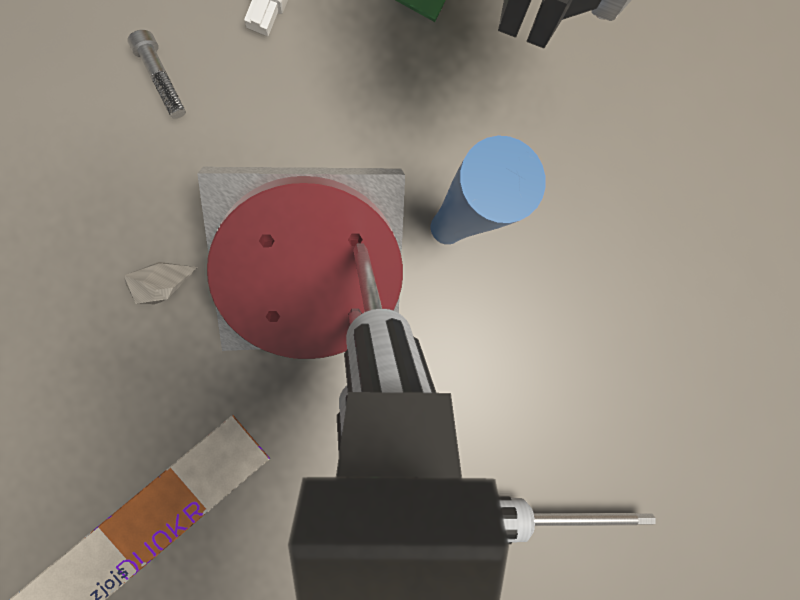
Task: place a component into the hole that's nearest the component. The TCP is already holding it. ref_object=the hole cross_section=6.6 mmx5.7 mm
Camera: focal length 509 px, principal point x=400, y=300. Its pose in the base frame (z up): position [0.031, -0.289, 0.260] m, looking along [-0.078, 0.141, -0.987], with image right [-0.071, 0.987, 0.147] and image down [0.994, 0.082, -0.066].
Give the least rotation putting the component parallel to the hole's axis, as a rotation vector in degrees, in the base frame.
[0, -1, 0]

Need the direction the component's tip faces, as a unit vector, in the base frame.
[-0.53, -0.06, -0.85]

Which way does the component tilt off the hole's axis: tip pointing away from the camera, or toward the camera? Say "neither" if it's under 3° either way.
neither

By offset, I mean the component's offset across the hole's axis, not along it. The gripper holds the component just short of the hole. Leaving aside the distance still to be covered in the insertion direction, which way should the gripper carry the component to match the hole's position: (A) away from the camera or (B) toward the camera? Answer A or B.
B

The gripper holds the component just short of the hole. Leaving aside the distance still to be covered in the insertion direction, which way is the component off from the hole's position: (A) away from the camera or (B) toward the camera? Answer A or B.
A

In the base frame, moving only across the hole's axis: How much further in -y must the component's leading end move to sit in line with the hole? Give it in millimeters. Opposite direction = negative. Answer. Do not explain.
2.1
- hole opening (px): x=355, y=239
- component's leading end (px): x=360, y=248
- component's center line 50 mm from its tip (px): x=372, y=305
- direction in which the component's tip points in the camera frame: [-0.15, -0.47, 0.87]
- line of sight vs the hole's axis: 21°
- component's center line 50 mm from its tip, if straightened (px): x=371, y=303
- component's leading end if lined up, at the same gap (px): x=355, y=243
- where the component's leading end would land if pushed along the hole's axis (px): x=359, y=245
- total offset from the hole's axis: 3.2 mm
